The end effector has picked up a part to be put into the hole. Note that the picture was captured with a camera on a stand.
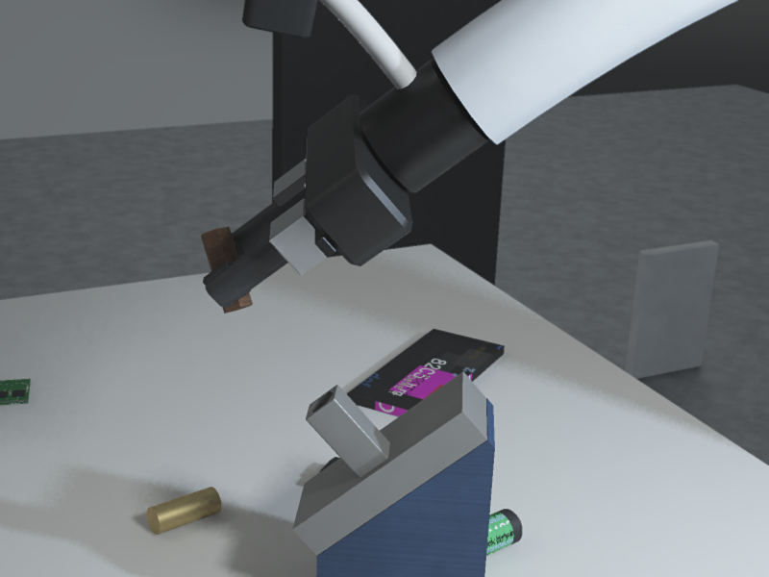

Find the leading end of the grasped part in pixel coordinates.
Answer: (238, 308)
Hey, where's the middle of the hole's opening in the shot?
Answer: (321, 401)
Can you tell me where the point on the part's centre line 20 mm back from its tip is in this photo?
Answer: (228, 275)
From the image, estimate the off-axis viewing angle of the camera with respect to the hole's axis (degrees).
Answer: 74 degrees
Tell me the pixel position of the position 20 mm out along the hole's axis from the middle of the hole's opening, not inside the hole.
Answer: (299, 377)
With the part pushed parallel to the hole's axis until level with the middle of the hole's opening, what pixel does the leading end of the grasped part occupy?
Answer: (321, 400)
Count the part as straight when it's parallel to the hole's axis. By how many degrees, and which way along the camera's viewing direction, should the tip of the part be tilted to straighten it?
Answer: 14° away from the camera
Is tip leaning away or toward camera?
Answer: toward
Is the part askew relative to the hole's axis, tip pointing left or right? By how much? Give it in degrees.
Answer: Left, 25 degrees
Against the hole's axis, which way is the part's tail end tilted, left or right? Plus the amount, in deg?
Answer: Right, 25 degrees
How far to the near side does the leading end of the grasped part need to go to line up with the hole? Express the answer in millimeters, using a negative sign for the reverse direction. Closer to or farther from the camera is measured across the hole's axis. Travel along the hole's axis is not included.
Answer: 2
